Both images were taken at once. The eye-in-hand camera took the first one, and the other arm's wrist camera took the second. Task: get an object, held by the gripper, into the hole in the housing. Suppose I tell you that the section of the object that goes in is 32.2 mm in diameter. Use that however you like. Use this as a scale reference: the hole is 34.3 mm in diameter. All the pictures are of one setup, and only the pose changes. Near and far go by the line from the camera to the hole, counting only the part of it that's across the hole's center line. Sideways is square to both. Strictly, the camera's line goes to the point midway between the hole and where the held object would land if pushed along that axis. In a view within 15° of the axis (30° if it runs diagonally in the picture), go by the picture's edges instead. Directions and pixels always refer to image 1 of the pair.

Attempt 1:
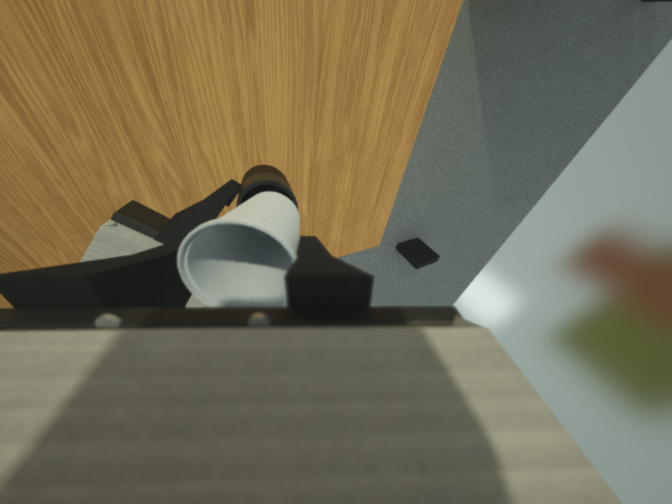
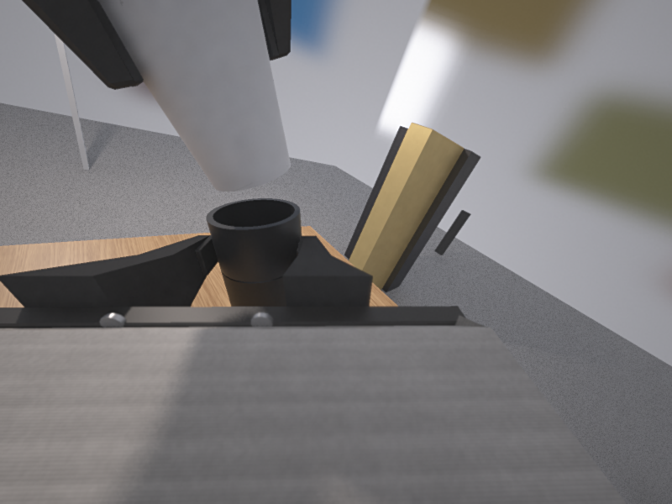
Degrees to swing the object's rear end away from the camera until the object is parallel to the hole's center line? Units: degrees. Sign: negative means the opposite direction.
0

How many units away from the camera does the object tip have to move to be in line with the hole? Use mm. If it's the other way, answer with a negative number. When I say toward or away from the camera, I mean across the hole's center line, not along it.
1.0
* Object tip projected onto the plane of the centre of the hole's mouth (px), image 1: [271, 209]
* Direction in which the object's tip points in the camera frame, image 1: [-0.03, -0.51, 0.86]

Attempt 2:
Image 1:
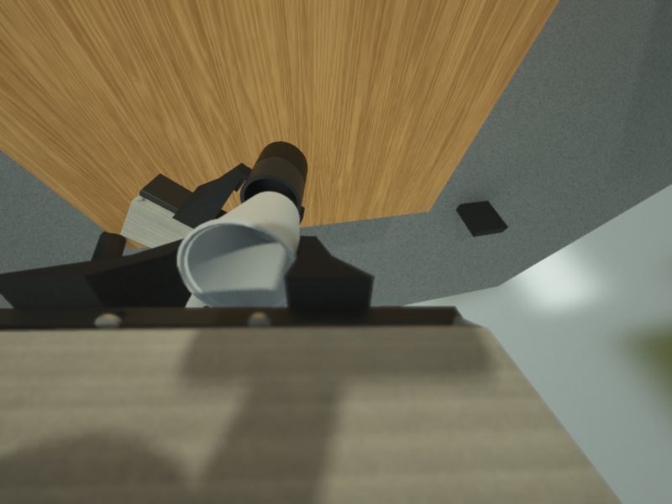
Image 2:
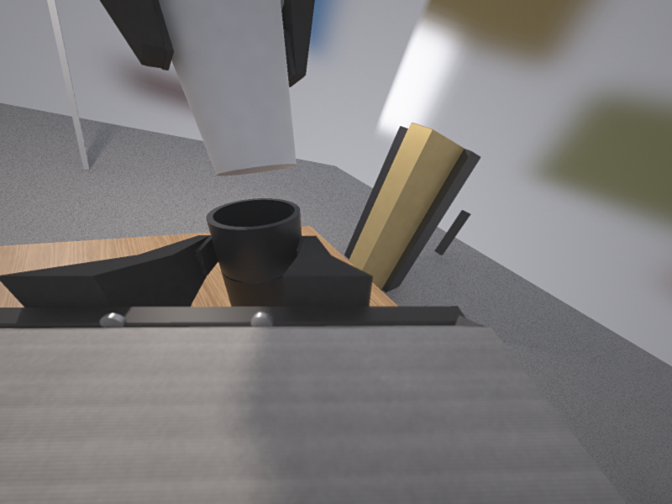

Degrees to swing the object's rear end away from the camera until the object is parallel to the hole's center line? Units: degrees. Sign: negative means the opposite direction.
14

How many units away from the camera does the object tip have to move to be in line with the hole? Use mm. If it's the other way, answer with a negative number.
2.2
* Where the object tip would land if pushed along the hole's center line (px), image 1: [277, 202]
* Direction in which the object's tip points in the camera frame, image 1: [-0.03, -0.51, 0.86]

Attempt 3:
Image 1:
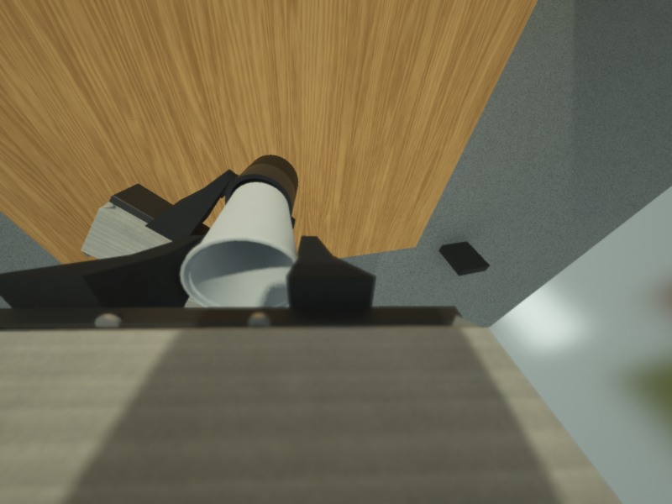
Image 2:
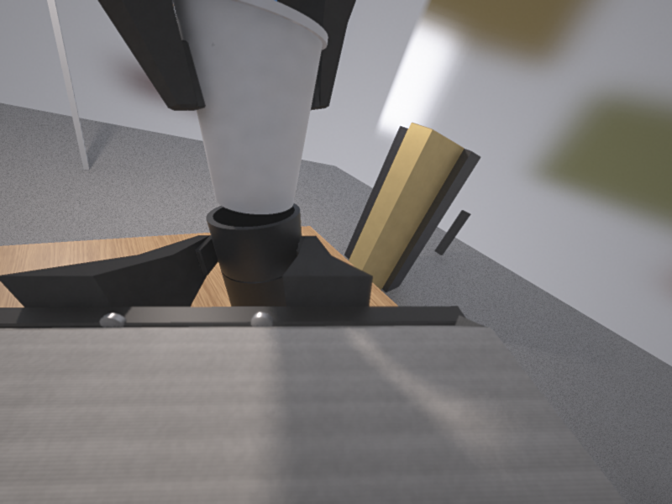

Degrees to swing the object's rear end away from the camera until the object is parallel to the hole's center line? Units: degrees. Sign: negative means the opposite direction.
-3

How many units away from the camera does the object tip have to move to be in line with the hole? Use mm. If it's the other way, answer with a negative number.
1.9
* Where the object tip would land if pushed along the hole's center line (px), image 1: [262, 205]
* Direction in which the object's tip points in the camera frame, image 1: [-0.16, -0.65, 0.74]

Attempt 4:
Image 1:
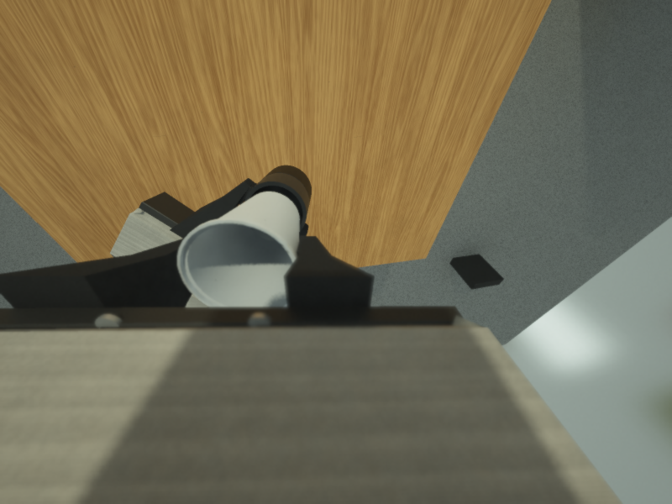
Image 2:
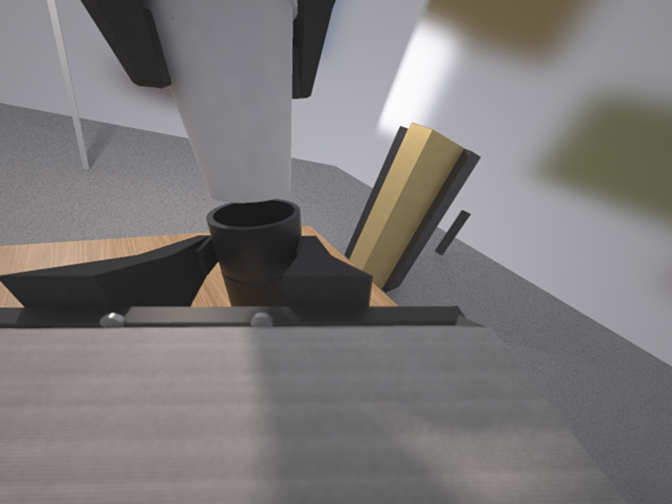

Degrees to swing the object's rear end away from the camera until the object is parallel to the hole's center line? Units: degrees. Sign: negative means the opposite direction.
0

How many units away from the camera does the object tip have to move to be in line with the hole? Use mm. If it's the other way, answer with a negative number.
0.0
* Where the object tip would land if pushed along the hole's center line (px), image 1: [275, 212]
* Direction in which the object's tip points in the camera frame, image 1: [-0.03, -0.51, 0.86]
